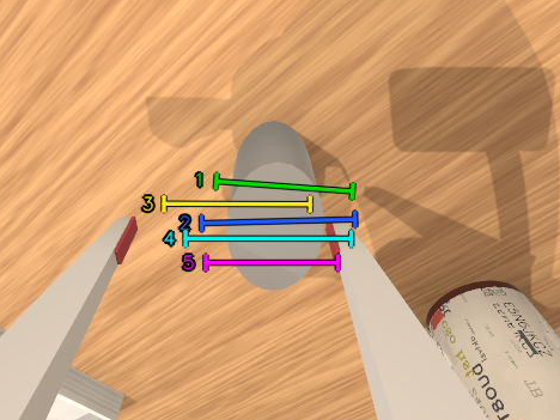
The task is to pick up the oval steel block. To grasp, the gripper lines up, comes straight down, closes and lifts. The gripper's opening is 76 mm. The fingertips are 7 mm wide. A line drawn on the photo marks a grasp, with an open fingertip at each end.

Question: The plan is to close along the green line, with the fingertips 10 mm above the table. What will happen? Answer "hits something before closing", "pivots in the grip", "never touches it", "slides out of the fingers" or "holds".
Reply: holds
